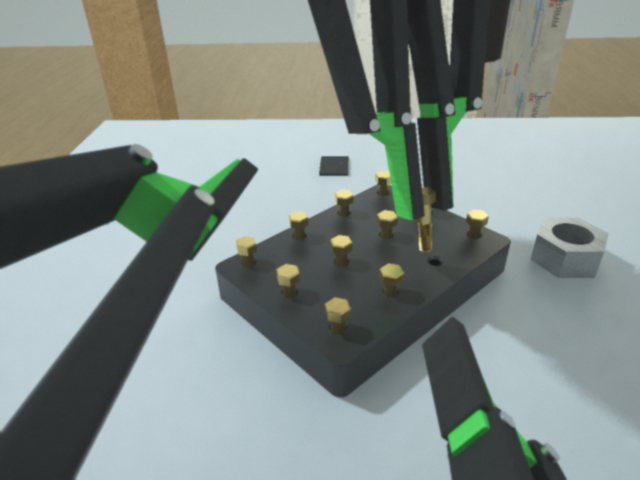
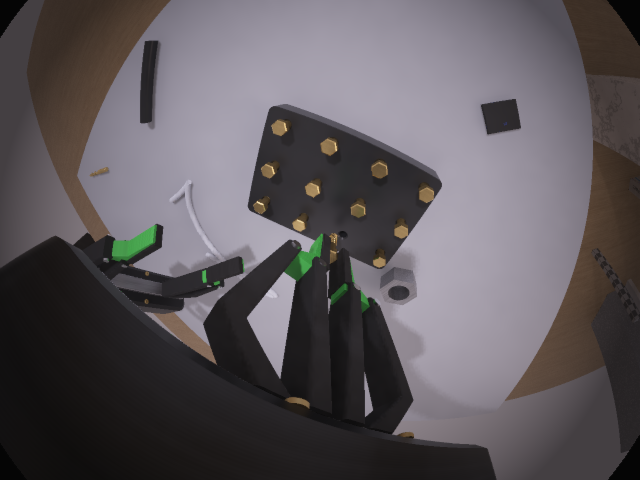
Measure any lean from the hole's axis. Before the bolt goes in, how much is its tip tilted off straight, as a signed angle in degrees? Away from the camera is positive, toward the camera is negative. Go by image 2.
+11°

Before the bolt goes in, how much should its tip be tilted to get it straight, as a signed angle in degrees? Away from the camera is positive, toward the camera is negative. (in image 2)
-11°

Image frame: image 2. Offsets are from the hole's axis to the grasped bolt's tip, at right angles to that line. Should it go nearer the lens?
No

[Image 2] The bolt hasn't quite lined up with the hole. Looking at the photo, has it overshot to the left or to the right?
It has overshot to the left.

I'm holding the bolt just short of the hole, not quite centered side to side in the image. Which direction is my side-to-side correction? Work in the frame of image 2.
Rightward.

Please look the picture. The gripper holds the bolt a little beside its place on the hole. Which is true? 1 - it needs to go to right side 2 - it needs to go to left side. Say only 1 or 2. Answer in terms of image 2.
1

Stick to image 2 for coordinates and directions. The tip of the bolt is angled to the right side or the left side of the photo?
It is angled to the left side.

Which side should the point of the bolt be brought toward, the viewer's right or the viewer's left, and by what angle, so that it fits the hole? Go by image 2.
The viewer's right, 4°
